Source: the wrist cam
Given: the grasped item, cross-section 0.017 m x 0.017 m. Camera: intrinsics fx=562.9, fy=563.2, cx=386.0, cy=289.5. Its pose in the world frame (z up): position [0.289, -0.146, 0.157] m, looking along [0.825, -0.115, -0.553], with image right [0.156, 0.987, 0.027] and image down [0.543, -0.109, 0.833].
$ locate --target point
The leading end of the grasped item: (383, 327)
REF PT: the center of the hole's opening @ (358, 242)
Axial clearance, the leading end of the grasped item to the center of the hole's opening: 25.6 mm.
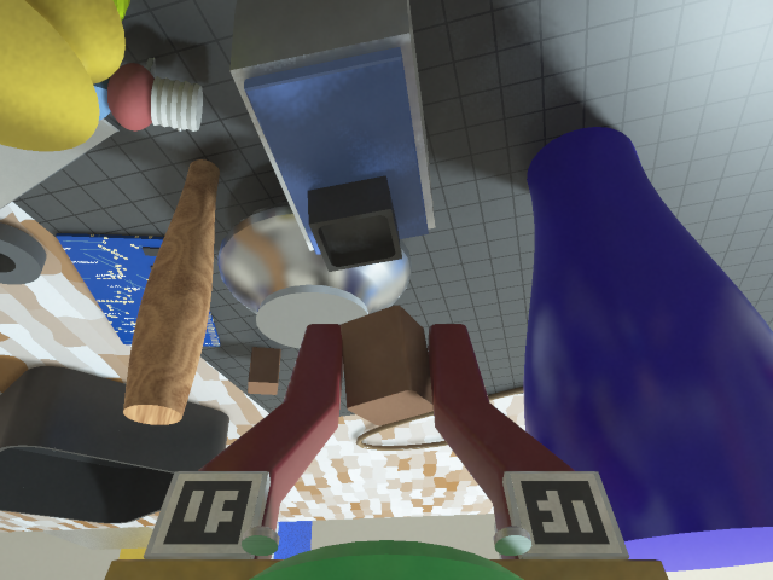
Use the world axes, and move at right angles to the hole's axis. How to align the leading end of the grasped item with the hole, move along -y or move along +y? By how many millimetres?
3.6 mm -y

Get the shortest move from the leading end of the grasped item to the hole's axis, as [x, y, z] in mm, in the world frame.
[-4.8, -3.6, 0.3]

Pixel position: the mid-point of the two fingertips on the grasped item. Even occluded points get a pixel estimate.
(386, 339)

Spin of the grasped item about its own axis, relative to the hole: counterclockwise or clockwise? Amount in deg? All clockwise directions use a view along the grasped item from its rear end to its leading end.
18 degrees counterclockwise

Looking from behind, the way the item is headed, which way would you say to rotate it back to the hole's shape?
Clockwise.

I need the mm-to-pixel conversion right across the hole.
3.6

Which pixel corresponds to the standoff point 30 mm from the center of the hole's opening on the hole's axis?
(367, 335)

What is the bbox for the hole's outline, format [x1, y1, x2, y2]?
[315, 213, 396, 268]

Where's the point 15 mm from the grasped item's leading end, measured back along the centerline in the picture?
(389, 381)

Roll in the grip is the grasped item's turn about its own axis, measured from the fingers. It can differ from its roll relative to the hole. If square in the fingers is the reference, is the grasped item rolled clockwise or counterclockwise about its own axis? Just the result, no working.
counterclockwise

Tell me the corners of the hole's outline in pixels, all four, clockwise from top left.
(315, 227), (386, 213), (396, 256), (332, 268)

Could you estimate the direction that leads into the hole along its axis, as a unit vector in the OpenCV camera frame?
[-0.11, -0.82, 0.56]

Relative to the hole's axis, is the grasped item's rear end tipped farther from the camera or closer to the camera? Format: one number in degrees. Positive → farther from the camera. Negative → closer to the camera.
2

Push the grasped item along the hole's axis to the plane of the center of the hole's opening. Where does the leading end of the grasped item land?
(373, 250)

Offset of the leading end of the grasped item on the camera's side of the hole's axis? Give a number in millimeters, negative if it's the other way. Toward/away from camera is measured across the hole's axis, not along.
-4.3

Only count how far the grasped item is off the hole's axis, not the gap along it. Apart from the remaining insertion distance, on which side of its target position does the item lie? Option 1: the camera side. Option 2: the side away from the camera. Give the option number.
2

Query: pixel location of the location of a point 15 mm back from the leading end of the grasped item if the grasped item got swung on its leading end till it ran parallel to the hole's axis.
(389, 380)

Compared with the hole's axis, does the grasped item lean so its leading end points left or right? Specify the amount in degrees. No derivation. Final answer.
0 degrees

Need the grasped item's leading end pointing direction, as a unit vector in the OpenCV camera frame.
[-0.12, -0.84, 0.53]

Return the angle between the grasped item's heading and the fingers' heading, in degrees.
24
